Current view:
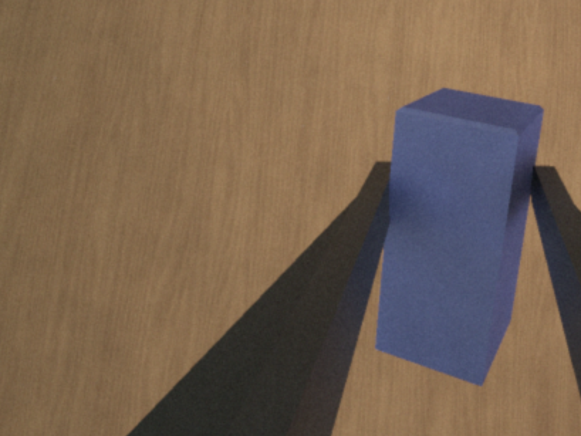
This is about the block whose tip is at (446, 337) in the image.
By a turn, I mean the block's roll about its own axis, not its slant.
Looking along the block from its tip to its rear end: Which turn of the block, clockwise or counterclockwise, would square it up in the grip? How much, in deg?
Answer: Clockwise, 18 deg
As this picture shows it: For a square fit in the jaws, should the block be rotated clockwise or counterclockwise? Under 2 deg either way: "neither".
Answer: Counterclockwise
